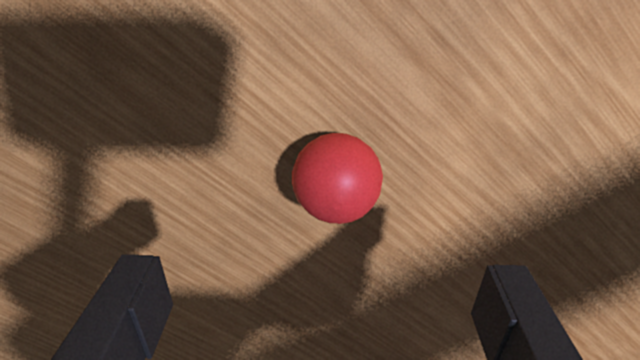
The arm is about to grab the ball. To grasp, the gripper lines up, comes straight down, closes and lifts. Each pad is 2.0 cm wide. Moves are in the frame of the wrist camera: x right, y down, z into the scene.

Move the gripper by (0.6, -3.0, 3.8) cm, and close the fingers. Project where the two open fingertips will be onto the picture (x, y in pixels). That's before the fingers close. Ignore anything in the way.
(221, 177) and (455, 183)

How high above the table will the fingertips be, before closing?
1.9 cm

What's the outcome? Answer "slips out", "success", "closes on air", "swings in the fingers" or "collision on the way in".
success
